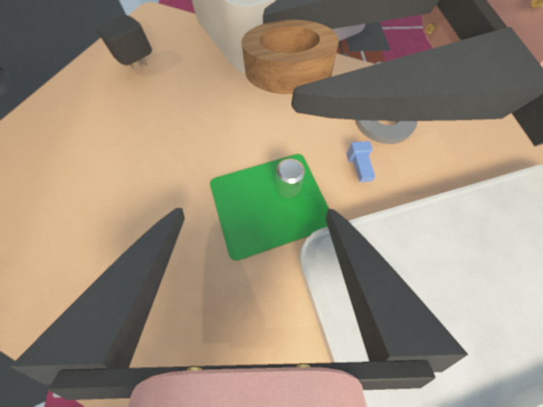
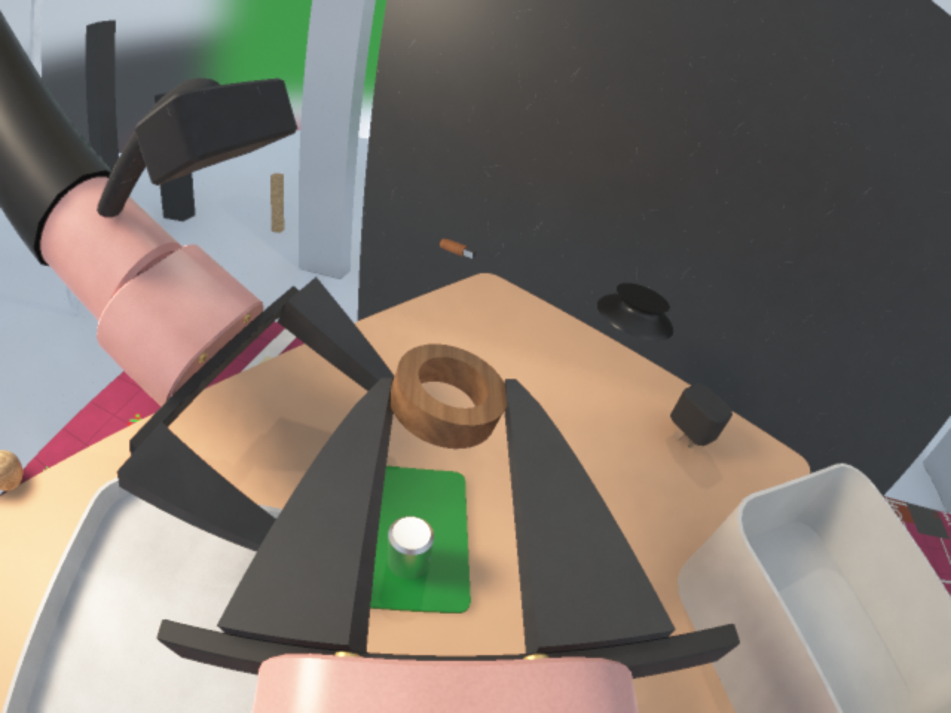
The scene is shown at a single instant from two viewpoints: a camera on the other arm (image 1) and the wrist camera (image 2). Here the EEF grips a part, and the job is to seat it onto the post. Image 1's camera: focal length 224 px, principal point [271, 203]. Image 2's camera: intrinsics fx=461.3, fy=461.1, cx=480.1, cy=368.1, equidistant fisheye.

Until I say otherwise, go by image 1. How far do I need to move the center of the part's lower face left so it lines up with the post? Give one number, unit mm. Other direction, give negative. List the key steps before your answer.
Lower end at [288, 69], post at [290, 169]
Gap along the axis ≈ 75.2 mm
Pushed straight on, it lands at [281, 164]
Its miss has a component of 10.2 px left
Scale that way ≈ 1.34 px/mm
Offset = 10.2 / 1.34 = 7.6 mm
Answer: -7.6

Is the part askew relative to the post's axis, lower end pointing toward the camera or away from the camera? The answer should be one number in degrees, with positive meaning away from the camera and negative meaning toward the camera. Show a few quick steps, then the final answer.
Lower end at [288, 69]
10 mm back along its center line: [289, 43]
If it were straight, that would be at [290, 46]
The difference has a component of 2.6 px away from the camera
At about 1.59 px/mm, that's 2.6 / 1.59 = 1.6 mm
Its tail end leans asin(1.6 / 10) = 9° that way, so its lower end points toward the camera
Answer: -9

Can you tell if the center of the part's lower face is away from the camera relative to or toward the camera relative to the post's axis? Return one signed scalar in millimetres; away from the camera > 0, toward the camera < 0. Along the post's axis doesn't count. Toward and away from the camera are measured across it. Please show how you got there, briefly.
Image 1: lower end at [288, 69], post at [290, 169]
Image 2: lower end at [443, 406], post at [411, 532]
Let g be the gap along the axis, d the offset away from image 1's camera, and s the offset to the right in image 1
s ≈ -7.6 mm
In image 1 it looks 42.5 mm out along the axis: 0.54 g + 0.84 d + 0.04 s = 42.5
In image 2 it looks 43.9 mm out along the axis: 0.52 g - 0.33 d - 0.79 s = 43.9
Solving: g = 74.7 mm, d = 2.9 mm
Answer: 2.9
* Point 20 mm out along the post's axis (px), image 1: [293, 152]
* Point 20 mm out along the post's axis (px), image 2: [414, 508]
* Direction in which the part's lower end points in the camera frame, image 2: [-0.34, 0.74, 0.59]
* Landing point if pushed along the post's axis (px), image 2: [424, 523]

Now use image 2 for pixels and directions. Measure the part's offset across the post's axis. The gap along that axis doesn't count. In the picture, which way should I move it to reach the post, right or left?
left
